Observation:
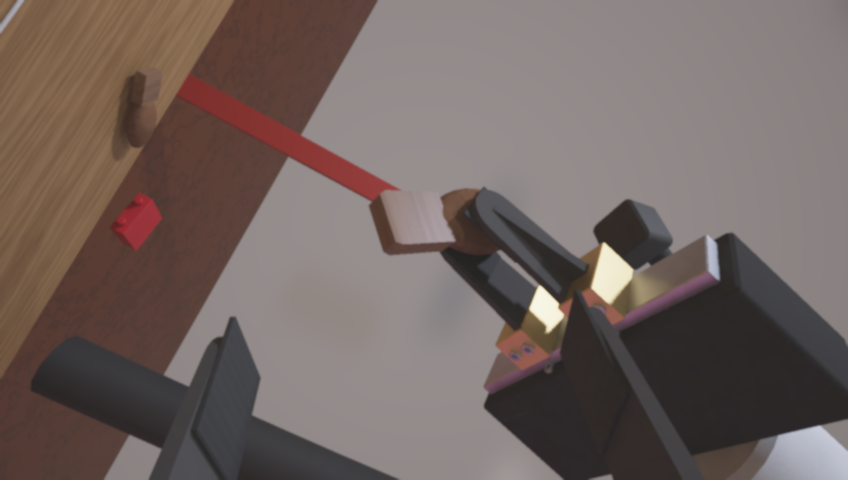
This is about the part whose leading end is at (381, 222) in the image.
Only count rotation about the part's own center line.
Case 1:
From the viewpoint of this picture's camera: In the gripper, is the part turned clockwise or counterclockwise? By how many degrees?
6° clockwise
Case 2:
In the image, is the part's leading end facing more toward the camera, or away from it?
Toward
